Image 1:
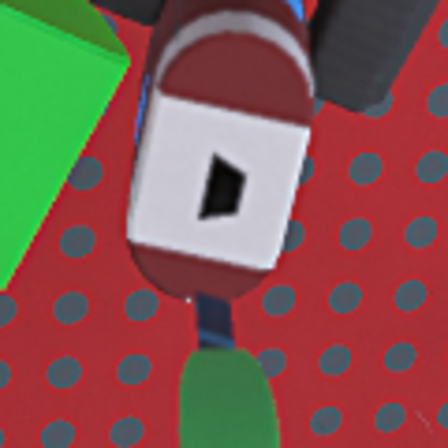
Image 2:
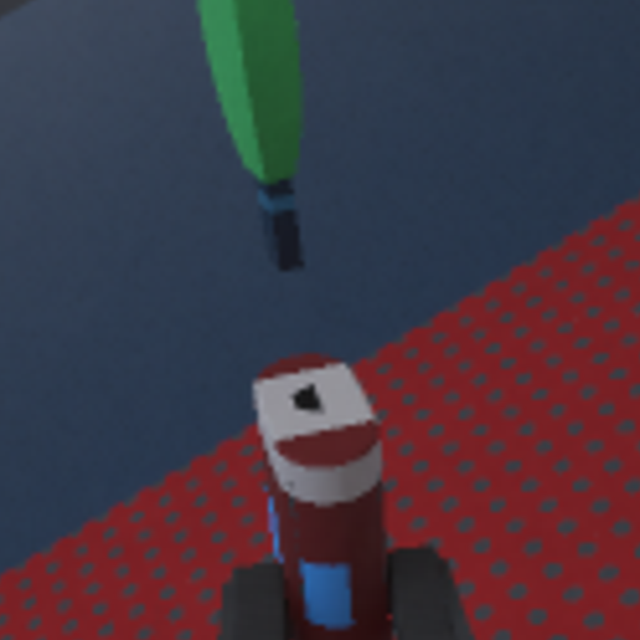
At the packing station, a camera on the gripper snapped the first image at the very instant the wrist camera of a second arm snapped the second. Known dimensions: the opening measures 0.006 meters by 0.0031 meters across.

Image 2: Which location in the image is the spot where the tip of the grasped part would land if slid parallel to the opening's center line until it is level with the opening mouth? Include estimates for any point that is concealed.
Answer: (296, 379)

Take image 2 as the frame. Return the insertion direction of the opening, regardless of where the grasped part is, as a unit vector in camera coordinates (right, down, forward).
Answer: [0.08, 0.82, 0.57]

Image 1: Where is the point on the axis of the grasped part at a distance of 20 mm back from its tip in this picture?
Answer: (224, 432)

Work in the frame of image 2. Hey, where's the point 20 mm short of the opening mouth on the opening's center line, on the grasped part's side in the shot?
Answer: (292, 256)

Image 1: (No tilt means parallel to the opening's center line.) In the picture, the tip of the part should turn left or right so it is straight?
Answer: right

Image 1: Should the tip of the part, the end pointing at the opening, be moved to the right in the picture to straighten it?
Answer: Yes

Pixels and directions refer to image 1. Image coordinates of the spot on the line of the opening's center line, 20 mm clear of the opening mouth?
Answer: (223, 280)

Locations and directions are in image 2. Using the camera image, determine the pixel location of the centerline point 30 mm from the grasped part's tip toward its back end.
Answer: (246, 14)

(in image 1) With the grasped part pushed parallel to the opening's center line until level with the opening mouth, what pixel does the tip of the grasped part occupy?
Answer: (214, 242)

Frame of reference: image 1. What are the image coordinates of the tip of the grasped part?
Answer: (213, 320)

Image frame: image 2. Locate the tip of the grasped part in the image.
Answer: (284, 262)

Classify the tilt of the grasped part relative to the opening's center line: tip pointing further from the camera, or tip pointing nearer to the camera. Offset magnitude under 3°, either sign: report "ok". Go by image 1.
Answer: ok

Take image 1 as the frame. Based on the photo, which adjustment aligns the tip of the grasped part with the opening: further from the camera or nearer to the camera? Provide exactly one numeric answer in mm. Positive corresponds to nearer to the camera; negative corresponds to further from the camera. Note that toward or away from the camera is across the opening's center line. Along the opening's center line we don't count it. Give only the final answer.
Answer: +4

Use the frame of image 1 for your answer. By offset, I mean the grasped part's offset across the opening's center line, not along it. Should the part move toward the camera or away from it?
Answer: toward

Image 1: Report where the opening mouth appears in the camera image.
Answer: (223, 190)

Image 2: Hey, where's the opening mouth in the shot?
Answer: (306, 399)

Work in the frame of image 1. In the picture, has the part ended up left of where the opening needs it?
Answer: Yes

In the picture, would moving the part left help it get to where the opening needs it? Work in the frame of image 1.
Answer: No

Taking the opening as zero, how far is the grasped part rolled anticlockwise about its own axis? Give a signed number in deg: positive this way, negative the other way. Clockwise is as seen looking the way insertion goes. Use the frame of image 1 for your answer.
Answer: +14

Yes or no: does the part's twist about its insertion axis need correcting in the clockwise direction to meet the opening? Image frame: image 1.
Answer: Yes

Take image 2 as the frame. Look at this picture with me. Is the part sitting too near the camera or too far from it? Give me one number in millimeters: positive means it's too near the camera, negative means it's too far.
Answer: -4 mm

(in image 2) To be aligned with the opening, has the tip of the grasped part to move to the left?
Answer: no

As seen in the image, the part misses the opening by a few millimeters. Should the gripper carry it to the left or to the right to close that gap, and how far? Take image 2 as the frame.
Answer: To the right, 1 mm
